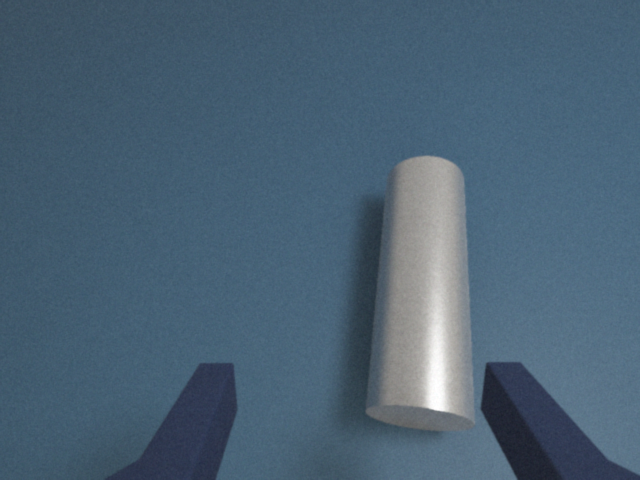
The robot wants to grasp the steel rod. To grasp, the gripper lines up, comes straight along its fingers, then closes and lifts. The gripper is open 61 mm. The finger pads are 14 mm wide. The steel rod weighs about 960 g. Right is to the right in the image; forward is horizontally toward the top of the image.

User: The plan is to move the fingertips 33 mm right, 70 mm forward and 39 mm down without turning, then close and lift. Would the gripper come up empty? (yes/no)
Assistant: yes

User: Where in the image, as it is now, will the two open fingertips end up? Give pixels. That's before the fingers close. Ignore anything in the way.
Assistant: (351, 237) and (498, 236)
